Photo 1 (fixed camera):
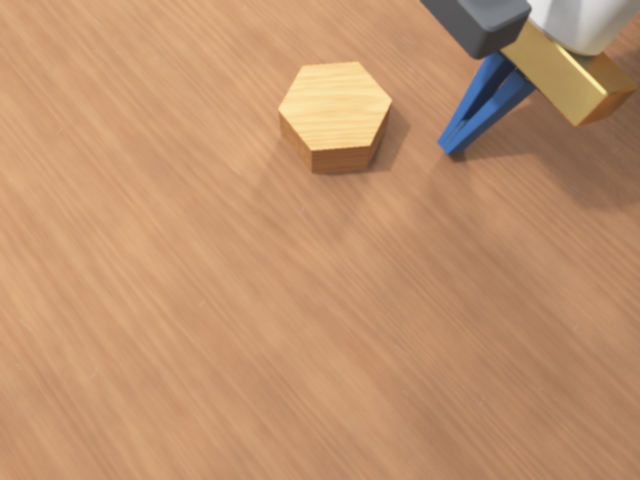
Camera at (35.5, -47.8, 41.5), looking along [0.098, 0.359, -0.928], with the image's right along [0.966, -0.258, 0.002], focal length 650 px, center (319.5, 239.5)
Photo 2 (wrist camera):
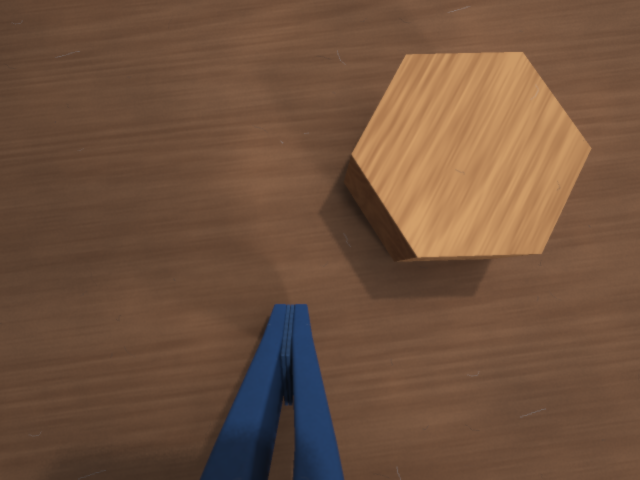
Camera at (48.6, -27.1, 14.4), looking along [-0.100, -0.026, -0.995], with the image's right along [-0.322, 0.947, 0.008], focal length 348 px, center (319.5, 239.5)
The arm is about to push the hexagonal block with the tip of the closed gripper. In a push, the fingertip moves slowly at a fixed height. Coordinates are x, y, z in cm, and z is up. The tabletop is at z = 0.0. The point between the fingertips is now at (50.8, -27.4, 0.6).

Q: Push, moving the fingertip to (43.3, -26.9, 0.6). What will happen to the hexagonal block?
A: It slides, and turns clockwise by about 25° (seen from above).
